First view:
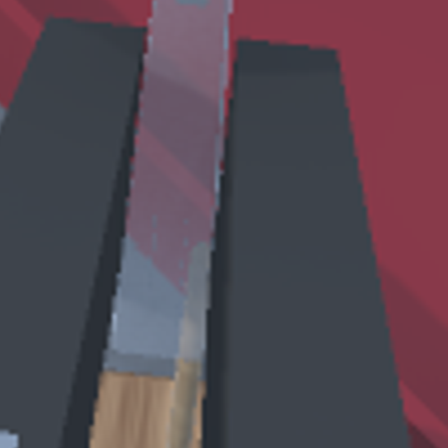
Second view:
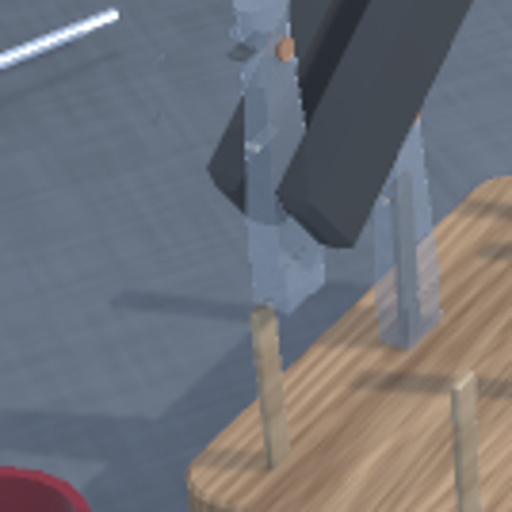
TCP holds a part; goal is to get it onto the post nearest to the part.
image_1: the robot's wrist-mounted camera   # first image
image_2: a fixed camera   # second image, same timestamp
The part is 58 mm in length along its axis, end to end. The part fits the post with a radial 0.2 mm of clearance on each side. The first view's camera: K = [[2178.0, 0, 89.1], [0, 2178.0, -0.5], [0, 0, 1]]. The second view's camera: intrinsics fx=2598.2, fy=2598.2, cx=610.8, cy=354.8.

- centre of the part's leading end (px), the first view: (163,302)
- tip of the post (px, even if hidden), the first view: (202,266)
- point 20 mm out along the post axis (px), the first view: (224,101)
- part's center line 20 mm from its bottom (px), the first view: (179,133)
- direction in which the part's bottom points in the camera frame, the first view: [-0.03, 0.71, 0.71]
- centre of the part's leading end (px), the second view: (290,292)
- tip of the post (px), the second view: (261,305)
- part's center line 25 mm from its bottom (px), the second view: (278,171)
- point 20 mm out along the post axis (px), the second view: (250,208)
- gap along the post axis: 1 mm
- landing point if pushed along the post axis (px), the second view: (290,295)
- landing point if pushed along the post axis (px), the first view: (162,308)
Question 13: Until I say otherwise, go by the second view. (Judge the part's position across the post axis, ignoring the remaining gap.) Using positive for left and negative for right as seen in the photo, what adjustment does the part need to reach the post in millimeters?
+5 mm
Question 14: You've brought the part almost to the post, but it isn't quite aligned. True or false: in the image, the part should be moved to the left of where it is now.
True
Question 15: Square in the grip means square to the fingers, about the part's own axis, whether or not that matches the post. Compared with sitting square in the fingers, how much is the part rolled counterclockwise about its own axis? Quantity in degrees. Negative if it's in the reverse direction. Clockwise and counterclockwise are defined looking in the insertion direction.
0
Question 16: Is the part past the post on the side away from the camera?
Yes
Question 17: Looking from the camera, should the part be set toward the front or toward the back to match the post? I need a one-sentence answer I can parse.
It should be set toward the front.
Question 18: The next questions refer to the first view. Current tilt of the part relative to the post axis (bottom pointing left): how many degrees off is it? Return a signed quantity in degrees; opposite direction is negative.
-1
